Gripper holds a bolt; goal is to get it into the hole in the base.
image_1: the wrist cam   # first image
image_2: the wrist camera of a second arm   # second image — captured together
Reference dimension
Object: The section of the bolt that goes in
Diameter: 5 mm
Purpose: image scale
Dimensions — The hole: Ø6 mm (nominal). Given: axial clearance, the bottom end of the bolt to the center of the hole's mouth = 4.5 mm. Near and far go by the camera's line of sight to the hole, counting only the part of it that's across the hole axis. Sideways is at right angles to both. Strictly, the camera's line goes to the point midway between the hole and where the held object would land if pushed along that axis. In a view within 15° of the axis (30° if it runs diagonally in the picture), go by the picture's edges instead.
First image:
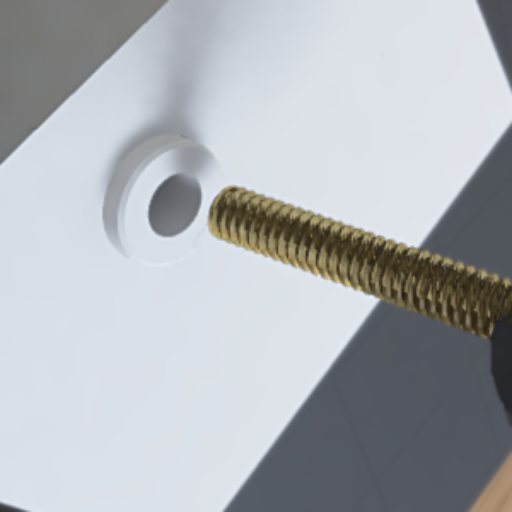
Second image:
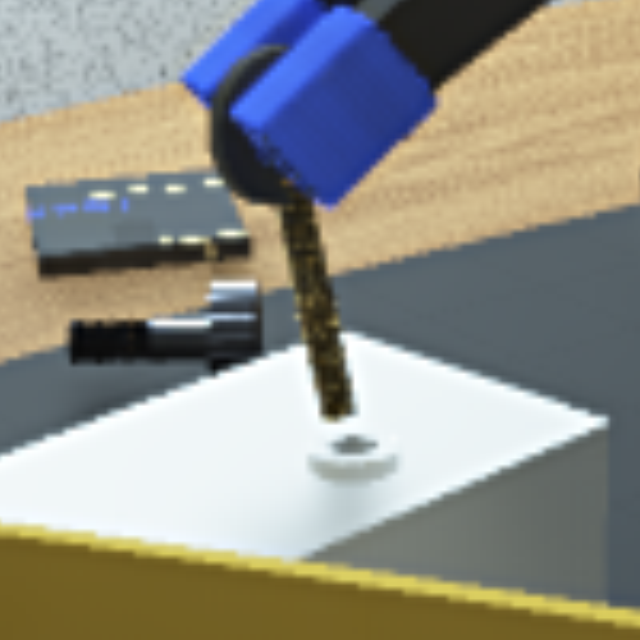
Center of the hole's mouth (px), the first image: [175, 205]
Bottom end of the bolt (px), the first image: [224, 211]
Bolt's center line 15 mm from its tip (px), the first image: [367, 262]
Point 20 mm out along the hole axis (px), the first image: [337, 280]
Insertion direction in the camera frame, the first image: [-0.77, -0.21, 0.60]
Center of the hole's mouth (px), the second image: [353, 445]
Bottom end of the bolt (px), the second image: [338, 414]
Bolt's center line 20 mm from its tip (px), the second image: [306, 261]
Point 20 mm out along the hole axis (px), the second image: [350, 292]
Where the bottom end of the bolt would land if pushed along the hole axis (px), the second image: [339, 448]
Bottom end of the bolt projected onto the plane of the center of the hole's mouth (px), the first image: [191, 196]

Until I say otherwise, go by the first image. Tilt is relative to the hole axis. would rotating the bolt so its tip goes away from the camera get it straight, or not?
yes

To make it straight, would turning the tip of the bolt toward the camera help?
No

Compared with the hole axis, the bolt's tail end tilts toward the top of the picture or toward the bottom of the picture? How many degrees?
4° up

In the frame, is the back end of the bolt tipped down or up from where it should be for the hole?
up

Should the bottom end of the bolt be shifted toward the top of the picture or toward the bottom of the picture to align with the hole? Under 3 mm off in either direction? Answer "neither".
neither

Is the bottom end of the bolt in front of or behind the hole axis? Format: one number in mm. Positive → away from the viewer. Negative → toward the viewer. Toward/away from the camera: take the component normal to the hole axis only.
1.2

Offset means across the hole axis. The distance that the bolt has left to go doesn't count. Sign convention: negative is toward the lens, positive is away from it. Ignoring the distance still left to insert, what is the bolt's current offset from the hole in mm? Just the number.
1.2
